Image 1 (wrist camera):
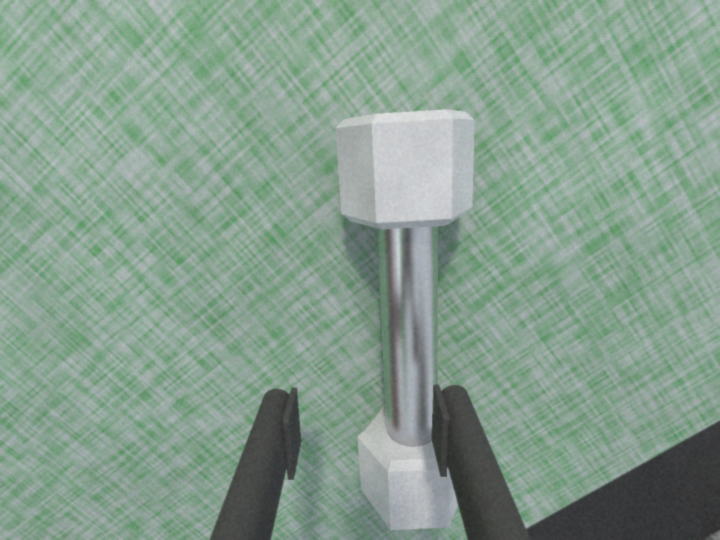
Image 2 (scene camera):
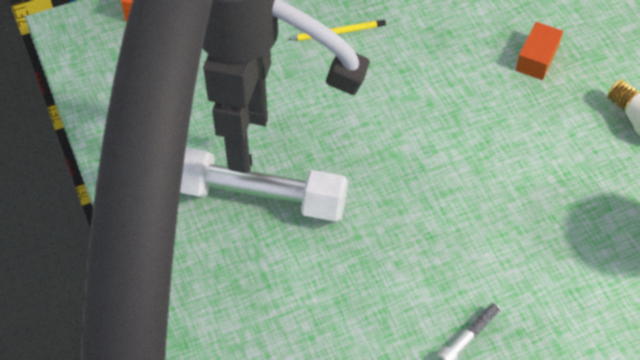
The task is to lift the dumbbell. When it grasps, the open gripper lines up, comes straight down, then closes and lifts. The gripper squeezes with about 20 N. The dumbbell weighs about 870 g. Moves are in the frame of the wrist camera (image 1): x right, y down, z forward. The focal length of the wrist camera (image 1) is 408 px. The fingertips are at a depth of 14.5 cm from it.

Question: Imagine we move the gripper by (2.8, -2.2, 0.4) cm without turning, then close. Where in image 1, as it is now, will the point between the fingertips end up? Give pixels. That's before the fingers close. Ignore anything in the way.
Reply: (442, 348)

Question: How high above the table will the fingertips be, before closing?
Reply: 5.0 cm

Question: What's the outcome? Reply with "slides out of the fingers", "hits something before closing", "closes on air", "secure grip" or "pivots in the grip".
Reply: closes on air
